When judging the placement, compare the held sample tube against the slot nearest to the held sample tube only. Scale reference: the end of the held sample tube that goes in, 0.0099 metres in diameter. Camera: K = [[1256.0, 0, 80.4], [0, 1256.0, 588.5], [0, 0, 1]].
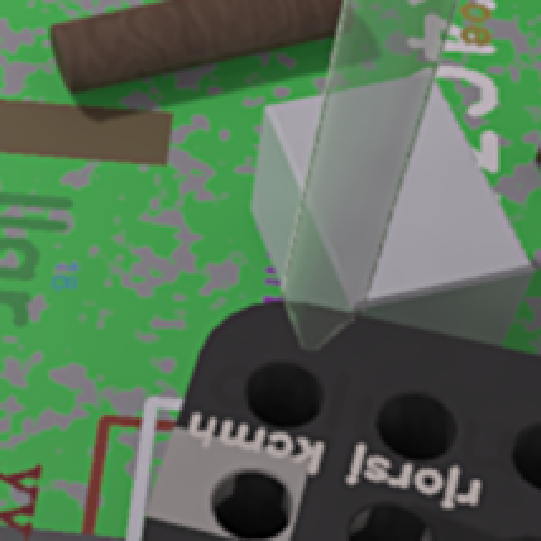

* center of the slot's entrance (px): [285, 394]
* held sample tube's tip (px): [310, 343]
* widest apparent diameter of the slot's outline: 79 px
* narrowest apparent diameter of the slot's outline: 64 px
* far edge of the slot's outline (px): [292, 362]
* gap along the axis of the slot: 14.6 mm
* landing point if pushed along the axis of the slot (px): [295, 410]
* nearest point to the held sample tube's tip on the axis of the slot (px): [299, 325]
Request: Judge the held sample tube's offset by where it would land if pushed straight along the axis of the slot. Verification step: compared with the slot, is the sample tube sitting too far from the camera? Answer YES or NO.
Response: NO
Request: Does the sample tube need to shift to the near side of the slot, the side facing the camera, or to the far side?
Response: far
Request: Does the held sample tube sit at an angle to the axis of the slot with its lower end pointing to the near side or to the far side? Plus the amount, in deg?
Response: 3.9 deg to the near side
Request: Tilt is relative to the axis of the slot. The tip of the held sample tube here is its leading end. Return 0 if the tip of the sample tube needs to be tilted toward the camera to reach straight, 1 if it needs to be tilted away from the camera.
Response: 1
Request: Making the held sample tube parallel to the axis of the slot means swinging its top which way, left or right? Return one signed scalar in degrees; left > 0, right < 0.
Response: 1.4
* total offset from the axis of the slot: 2.9 mm
